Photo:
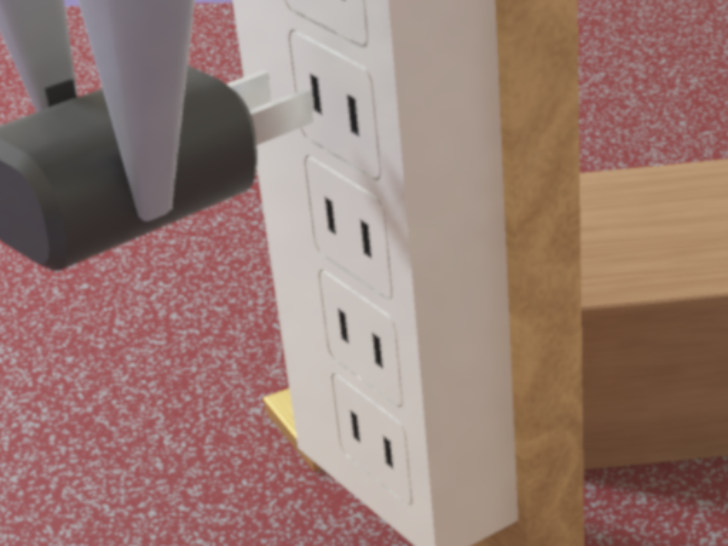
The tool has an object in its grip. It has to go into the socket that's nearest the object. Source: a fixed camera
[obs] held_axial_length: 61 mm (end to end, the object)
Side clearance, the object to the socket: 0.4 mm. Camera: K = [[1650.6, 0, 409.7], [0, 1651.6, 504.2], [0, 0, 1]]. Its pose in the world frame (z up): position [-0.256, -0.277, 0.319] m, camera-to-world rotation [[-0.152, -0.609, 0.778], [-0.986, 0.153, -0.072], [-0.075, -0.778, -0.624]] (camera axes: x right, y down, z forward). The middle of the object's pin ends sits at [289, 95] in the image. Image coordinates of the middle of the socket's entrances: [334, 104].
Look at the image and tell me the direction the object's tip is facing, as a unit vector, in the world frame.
[0.55, -0.83, -0.04]
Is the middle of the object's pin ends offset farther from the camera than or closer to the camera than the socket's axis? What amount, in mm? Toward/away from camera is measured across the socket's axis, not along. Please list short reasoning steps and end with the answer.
Tip at [289, 95], socket at [334, 104]
Gap along the axis ≈ 6.7 mm
Pushed straight in, it lands at [319, 84]
Its miss has a component of 7.1 px farther from the camera
Scale that way ≈ 2.46 px/mm
Offset = 7.1 / 2.46 = 2.9 mm
Final answer: Farther, 2.9 mm
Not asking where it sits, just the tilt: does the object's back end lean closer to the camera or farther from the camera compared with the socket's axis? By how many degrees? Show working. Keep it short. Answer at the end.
If it were straight, the object would be seen about 63° from end-on
It's seen about 57° from end-on
Its back end leans 63 - 57 = 6° closer to the camera, so its tip points farther from the camera
Final answer: Closer, 6 degrees
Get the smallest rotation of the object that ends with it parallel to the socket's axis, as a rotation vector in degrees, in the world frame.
[-2, -1, -7]
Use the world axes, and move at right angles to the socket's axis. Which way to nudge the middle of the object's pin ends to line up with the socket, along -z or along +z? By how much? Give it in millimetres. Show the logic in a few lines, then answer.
Move down in the image ≈ 4.4 mm, along [-0.42, -0.21, -0.88]
Move farther from the camera ≈ -2.9 mm, along [0.79, 0.40, -0.47]
z: 4.4 × -0.88 + -2.9 × -0.47 = -2.5 mm
Final answer: -z, 2.5 mm
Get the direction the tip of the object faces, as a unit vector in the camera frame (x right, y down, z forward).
[0.74, -0.43, 0.52]
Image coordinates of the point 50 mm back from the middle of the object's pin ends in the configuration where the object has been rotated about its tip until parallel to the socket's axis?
[50, 183]
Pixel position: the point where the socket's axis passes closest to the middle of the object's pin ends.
[304, 115]
